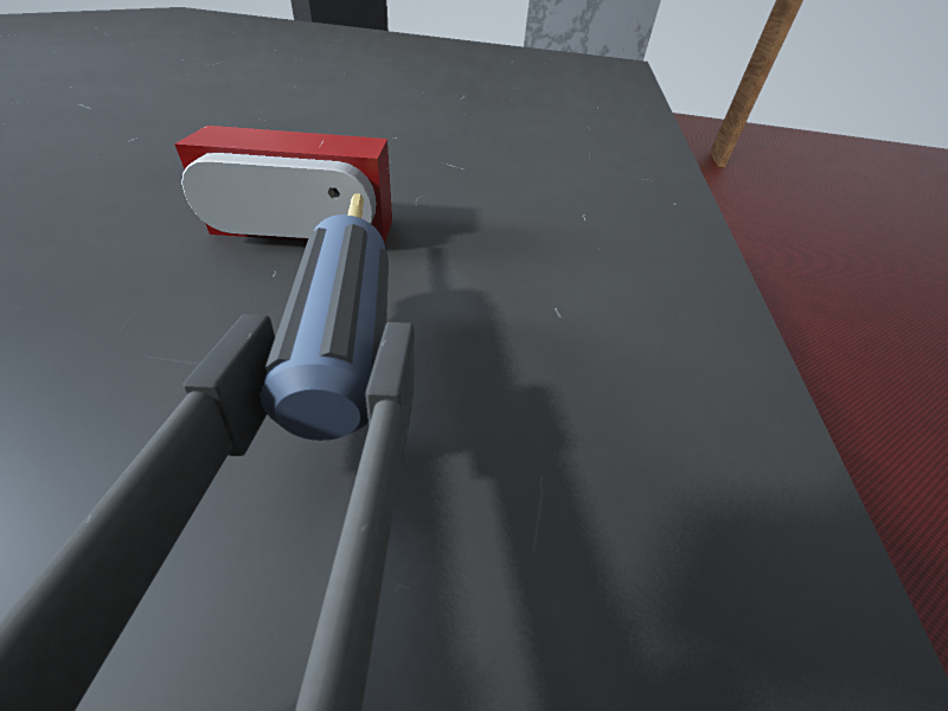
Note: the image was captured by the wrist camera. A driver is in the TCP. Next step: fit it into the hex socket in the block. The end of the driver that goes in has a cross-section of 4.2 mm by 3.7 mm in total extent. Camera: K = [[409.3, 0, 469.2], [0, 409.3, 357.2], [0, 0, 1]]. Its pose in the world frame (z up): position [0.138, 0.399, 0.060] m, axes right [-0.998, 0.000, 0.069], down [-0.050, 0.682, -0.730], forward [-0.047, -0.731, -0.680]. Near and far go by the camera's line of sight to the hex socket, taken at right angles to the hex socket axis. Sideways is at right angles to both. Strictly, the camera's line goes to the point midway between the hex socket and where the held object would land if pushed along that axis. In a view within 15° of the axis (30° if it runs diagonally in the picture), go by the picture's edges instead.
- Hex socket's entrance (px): (333, 193)
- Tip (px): (357, 198)
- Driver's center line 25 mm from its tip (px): (351, 232)
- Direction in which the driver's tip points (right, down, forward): [-0.12, -0.69, 0.72]
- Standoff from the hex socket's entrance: 3 mm
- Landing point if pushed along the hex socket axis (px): (359, 195)
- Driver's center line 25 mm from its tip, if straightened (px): (341, 231)
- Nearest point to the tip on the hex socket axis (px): (331, 196)
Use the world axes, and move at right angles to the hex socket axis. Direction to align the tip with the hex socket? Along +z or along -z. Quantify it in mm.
0 mm
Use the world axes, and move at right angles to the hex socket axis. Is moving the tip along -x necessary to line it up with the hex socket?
No
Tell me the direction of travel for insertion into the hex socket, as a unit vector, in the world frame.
[0.00, -1.00, 0.00]
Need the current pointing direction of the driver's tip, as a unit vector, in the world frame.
[0.12, -0.99, 0.00]
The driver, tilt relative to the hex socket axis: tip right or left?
Left
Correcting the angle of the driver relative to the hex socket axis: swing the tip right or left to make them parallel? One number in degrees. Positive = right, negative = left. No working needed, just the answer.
6
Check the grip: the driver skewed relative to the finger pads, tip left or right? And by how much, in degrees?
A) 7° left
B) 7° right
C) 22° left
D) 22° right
A
